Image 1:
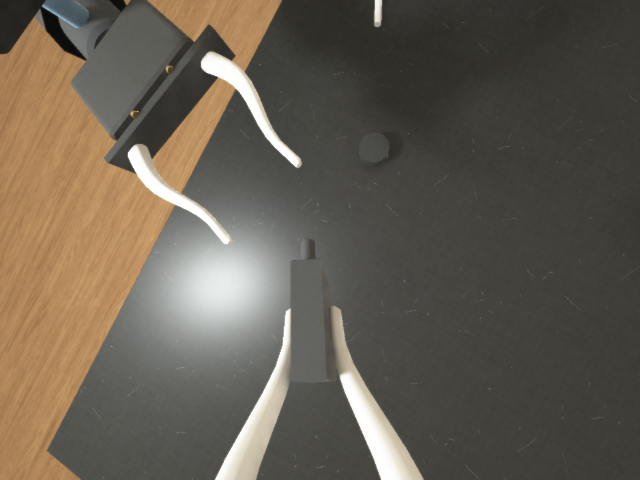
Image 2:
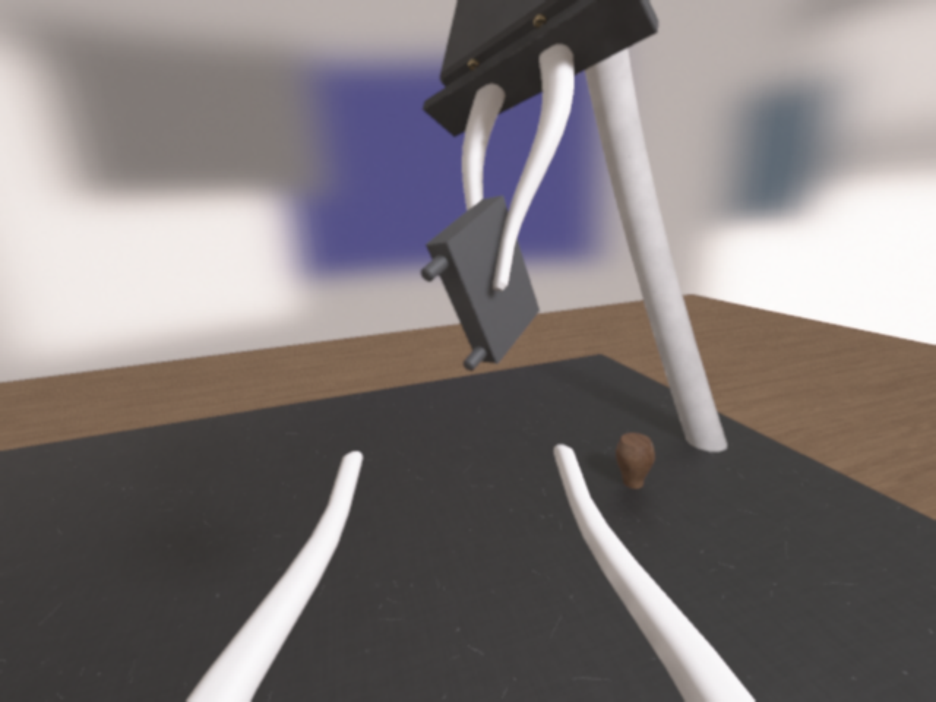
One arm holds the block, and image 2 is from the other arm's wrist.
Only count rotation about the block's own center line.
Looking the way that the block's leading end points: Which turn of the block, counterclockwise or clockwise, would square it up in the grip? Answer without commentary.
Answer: clockwise
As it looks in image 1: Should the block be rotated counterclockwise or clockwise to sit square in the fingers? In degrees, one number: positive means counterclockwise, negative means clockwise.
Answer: -7
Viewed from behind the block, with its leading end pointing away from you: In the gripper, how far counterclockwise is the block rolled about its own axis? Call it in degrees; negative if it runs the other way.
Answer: 7
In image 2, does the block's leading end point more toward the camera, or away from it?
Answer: toward
